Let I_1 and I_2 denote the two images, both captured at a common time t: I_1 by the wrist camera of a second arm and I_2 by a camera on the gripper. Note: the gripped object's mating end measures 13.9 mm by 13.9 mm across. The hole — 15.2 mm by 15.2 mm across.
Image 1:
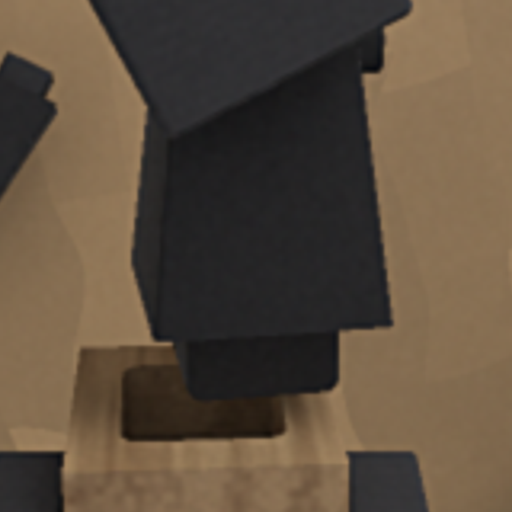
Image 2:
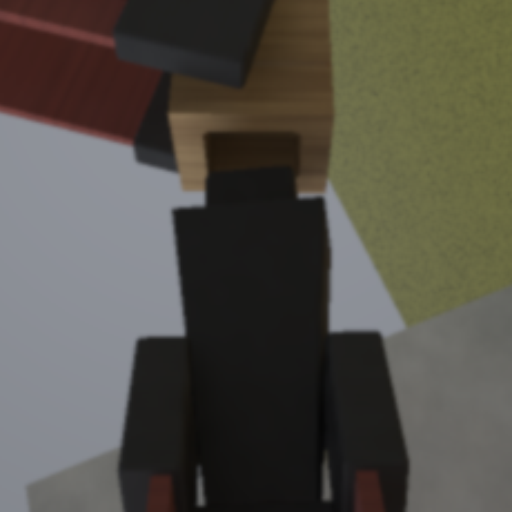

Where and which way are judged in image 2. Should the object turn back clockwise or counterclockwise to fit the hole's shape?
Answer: clockwise
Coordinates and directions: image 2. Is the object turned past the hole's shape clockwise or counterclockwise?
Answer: counterclockwise
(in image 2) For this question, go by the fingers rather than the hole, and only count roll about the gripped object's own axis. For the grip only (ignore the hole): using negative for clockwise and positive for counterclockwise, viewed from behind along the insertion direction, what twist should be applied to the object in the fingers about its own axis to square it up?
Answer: -6°
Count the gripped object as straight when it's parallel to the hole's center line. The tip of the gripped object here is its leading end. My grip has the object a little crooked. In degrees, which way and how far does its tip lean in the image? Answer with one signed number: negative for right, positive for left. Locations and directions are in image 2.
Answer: 3°
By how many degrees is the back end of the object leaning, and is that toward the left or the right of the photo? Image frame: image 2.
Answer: 3°, toward the right.
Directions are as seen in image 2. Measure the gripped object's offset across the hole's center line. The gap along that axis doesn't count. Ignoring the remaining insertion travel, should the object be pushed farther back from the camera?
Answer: No.
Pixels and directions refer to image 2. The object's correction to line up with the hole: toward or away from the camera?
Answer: Toward
